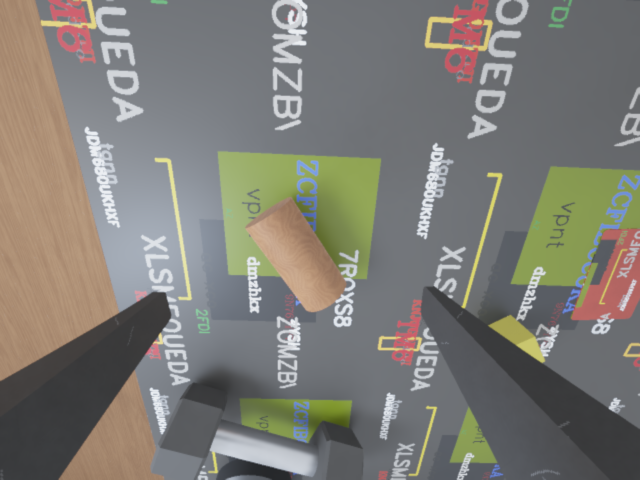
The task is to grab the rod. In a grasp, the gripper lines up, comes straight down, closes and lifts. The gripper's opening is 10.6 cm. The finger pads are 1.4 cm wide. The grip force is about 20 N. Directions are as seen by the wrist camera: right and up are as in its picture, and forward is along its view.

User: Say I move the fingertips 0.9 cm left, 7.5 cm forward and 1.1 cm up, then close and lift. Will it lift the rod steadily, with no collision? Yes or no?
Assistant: No

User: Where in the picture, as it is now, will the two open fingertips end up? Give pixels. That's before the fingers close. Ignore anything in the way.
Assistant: (218, 262) and (368, 259)

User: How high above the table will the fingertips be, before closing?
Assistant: 2.5 cm
